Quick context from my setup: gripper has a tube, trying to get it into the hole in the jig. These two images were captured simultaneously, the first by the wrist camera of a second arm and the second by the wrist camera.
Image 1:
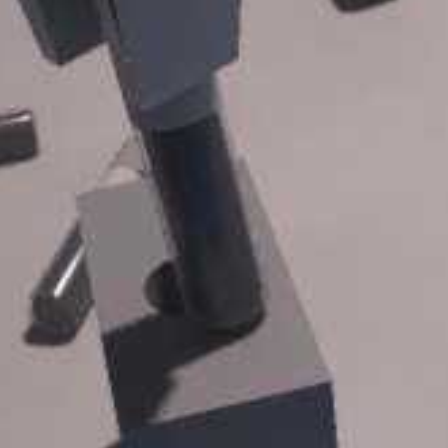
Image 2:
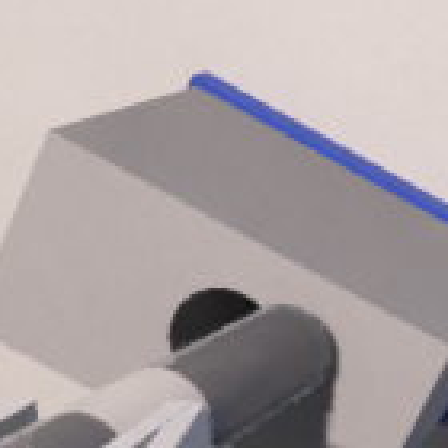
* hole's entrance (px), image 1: x=192, y=283
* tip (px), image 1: x=229, y=306
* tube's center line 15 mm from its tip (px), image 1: x=200, y=199
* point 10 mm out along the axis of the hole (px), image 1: x=180, y=220
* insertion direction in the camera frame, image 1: [0.06, 0.64, 0.77]
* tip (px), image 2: x=290, y=347
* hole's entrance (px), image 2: x=223, y=342
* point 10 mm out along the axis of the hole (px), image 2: x=190, y=367
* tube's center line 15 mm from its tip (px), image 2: x=223, y=386
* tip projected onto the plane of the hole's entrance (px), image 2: x=293, y=345
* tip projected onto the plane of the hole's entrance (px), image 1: x=230, y=311
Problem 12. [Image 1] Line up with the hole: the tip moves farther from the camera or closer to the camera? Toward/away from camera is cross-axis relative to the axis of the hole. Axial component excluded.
farther
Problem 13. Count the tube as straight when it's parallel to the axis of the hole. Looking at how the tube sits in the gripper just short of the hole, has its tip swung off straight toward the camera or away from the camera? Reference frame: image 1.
Its tip has swung 7° toward the camera.
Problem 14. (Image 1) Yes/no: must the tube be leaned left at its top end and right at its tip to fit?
no
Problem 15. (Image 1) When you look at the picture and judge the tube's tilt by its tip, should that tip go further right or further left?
The tip should go further left.
